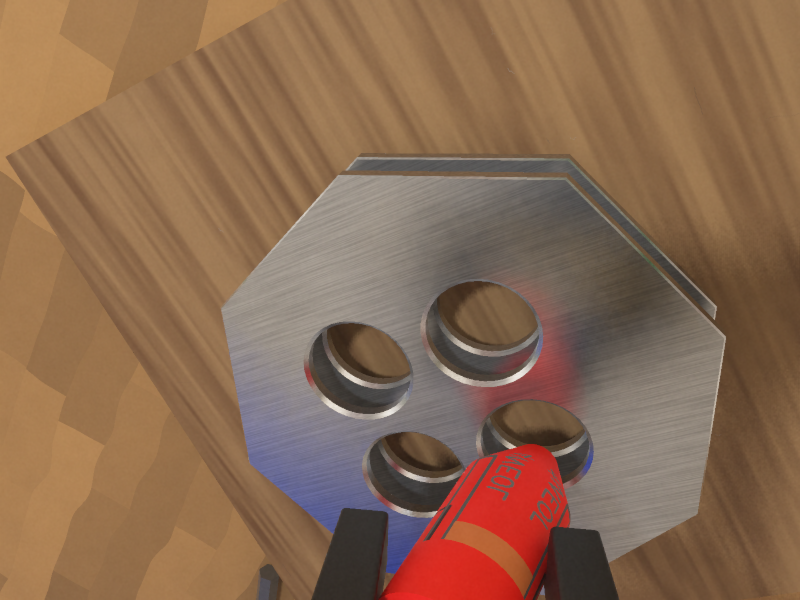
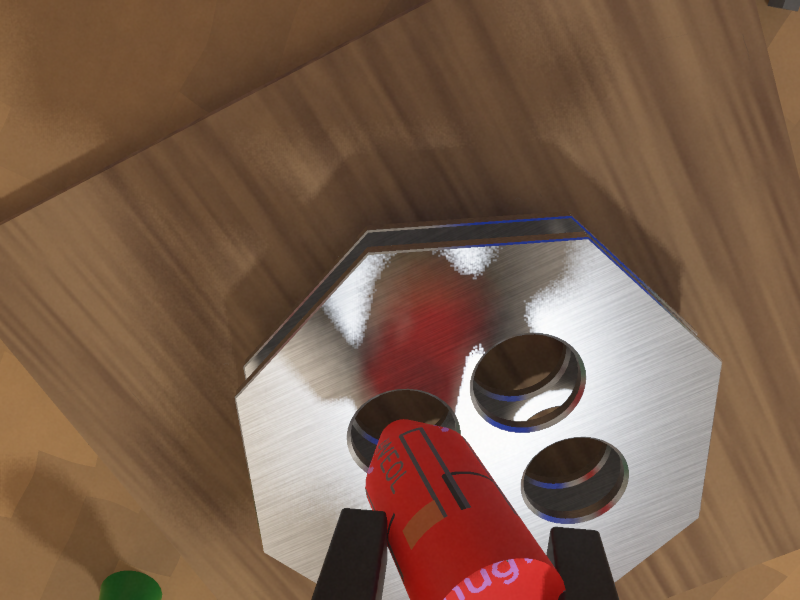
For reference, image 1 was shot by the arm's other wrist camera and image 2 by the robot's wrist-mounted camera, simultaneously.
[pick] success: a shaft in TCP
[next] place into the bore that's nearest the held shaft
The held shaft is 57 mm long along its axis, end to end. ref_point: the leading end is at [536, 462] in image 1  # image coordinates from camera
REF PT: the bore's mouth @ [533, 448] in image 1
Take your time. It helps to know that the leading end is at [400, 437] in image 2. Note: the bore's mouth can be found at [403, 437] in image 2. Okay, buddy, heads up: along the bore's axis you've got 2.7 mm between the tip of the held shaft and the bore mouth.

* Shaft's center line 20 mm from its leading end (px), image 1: [506, 516]
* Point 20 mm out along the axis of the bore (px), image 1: [526, 504]
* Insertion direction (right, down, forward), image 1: [0.23, -0.44, 0.87]
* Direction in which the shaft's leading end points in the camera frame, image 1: [0.47, -0.42, 0.77]
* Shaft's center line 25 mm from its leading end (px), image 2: [435, 502]
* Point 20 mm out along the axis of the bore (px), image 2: [408, 491]
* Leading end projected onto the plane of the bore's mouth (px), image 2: [399, 431]
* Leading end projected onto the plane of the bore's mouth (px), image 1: [537, 455]

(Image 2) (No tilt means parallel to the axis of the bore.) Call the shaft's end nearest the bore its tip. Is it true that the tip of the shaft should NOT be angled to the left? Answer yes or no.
yes

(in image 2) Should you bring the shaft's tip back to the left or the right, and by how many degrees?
The right, 15°

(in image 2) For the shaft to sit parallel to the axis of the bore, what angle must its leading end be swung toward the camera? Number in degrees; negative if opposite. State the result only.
0

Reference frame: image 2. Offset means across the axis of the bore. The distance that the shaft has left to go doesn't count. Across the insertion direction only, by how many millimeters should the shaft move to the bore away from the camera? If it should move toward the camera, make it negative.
+2 mm

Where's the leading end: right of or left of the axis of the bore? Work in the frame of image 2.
Left

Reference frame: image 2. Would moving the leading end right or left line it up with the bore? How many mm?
1 mm right
